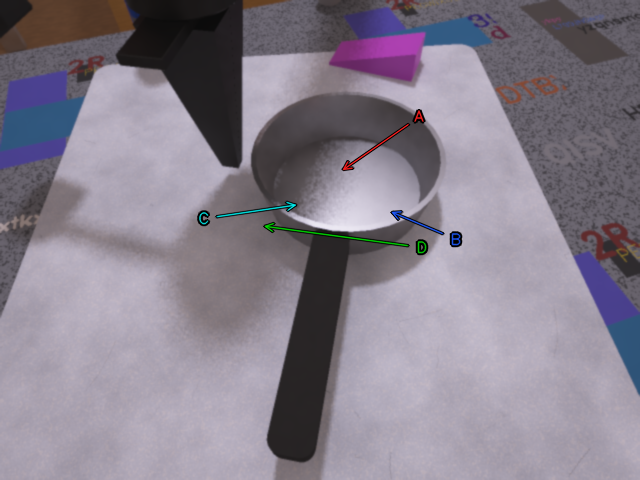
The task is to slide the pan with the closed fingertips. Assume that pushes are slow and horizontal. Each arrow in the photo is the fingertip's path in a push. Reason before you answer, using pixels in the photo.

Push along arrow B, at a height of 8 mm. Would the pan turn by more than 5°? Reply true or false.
Center of mass: (344, 188)
Path: (442, 233) to (392, 212)
Looking along the push, its line passes 1 mm right of the center of mass.
That leaves almost no lever to turn it.
Answer: false
